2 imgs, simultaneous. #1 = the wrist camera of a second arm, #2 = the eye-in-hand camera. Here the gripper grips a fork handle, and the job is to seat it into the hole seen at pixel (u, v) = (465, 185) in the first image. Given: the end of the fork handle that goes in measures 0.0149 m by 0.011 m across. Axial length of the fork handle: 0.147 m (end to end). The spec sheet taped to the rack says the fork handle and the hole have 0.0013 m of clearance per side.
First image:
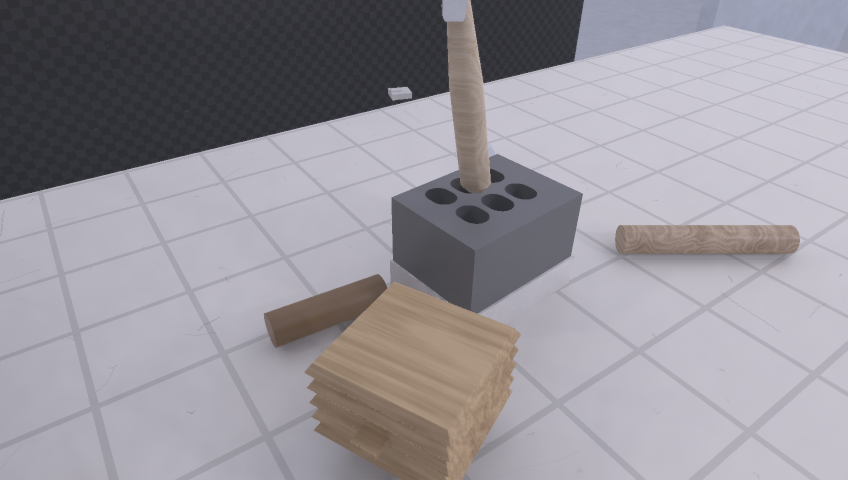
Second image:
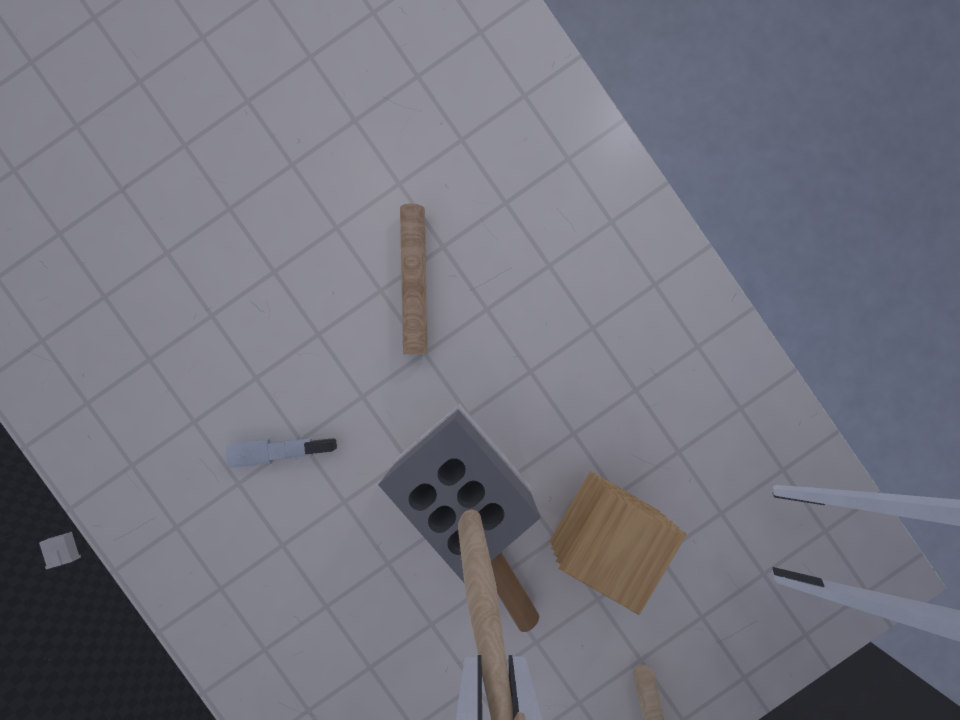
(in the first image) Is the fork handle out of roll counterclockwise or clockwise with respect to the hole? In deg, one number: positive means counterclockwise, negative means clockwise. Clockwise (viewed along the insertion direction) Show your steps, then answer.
Across its leading end, its midline runs from (467, 187) to (484, 190)
Matched to the hole, that would run from (469, 185) to (482, 192)
So it's rolled about 24° counterclockwise
Answer: 24

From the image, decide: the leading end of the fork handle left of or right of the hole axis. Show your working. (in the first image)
Leading end at (476, 189), hole at (465, 185)
Gap along the axis ≈ 6.6 mm
Pushed straight in, it lands at (475, 200)
Its miss has a component of 10.4 px right
Scale that way ≈ 1.99 px/mm
Offset = 10.4 / 1.99 = 5.2 mm
Answer: right

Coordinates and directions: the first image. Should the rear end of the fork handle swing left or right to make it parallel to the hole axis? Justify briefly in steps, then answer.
Leading end at (476, 189)
50 mm back along its center line: (467, 95)
If it were straight, that would be at (483, 89)
The difference has a component of 15.5 px left
At about 2.32 px/mm, that's 15.5 / 2.32 = 6.7 mm
Its rear end leans asin(6.7 / 50) = 8° that way, so its leading end points right
Answer: right

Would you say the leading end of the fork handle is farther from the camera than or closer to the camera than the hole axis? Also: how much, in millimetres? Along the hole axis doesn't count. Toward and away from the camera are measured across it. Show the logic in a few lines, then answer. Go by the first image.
The first image: leading end at (476, 189), hole at (465, 185)
The second image: leading end at (468, 517), hole at (442, 519)
Let g be the gap along the axis, d the offset away from the first image's camera, and s the offset to the right in the first image
s ≈ 5.2 mm
In the first image it looks -1.6 mm out along the axis: 0.87 g + 0.49 d = -1.6
In the second image it looks 14.4 mm across the axis (right is positive): -0.99 d - 0.12 s = 14.4
Solving: g = 6.7 mm, d = -15.2 mm
Answer: closer, 15.2 mm

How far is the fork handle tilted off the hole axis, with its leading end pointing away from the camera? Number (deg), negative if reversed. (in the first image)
8

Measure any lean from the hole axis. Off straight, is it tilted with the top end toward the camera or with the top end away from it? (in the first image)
Top toward

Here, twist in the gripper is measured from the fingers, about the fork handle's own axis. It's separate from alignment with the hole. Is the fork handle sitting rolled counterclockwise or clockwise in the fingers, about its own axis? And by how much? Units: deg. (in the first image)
clockwise, 26°
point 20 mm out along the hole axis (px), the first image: (467, 150)
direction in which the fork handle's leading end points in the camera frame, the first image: [0.14, 0.75, 0.65]
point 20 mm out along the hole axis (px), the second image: (438, 535)
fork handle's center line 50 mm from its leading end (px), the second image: (479, 583)
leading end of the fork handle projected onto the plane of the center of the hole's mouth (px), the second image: (468, 512)
